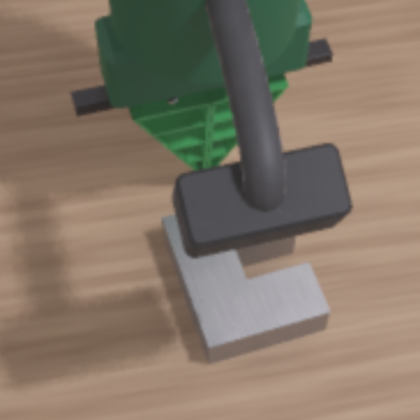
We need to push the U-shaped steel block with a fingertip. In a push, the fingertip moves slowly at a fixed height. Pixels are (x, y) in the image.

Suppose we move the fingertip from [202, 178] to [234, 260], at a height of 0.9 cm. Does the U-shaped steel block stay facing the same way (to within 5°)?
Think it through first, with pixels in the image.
In the image, it goes mostly down.
The center of mass is at [239, 274].
The push's line passes through the center of mass.
Pushing down, through the center of mass, slides it with almost no turn.
Answer: Yes.
